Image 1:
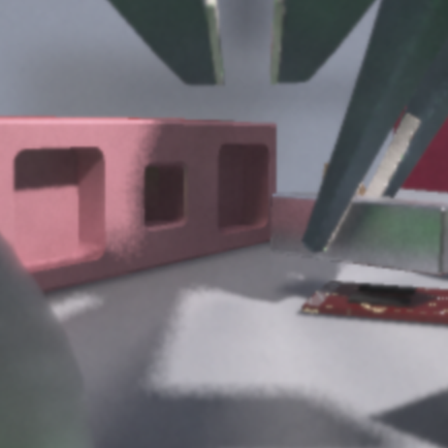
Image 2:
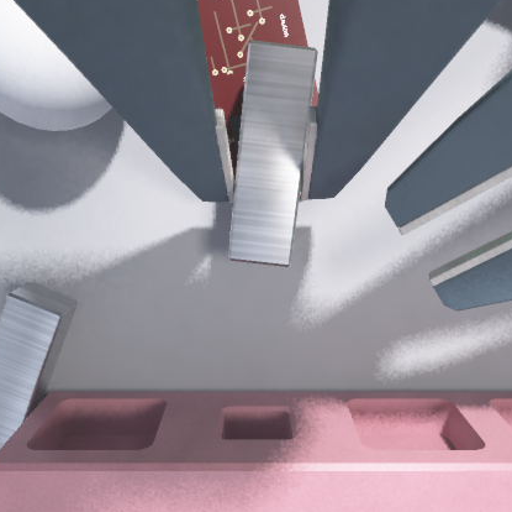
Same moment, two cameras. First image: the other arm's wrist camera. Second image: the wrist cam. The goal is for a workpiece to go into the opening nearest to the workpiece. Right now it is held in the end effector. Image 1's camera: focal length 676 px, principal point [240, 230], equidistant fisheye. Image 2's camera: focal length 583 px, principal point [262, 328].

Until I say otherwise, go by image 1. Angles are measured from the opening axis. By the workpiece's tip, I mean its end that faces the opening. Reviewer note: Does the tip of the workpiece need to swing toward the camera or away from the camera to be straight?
The tip needs to swing 6° toward the camera.
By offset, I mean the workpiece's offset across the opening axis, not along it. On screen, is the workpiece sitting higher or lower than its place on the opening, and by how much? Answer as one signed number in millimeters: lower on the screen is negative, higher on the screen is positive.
-4.4 mm
